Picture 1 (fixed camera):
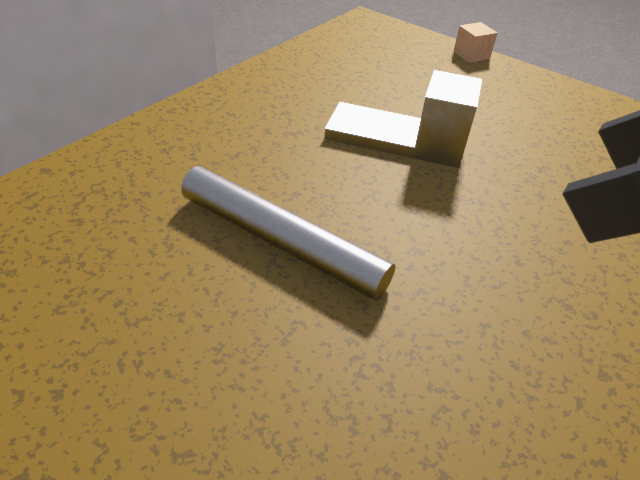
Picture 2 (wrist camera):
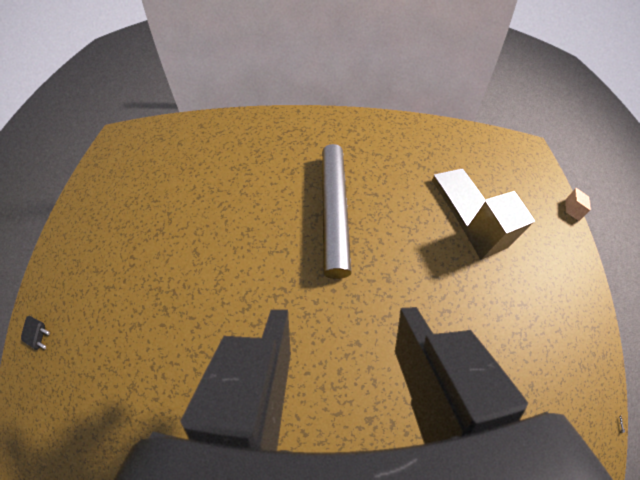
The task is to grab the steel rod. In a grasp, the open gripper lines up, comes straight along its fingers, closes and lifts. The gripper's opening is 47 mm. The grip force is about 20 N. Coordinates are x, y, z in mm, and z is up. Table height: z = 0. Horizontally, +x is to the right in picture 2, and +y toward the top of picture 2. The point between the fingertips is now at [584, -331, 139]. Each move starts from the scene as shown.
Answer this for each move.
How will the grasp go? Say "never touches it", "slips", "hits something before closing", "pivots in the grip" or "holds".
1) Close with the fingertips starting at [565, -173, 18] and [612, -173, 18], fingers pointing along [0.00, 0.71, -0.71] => holds
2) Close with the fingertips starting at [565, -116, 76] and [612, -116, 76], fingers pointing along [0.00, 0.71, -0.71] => never touches it
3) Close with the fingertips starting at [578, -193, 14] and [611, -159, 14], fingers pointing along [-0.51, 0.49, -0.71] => hits something before closing
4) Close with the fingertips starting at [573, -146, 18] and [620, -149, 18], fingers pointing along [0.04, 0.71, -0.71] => holds
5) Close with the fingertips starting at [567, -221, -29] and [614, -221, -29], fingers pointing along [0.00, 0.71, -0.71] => hits something before closing
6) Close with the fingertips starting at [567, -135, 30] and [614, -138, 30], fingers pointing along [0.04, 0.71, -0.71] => slips
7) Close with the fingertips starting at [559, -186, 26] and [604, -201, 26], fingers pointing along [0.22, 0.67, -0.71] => slips
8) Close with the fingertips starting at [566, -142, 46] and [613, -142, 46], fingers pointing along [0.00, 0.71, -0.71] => never touches it
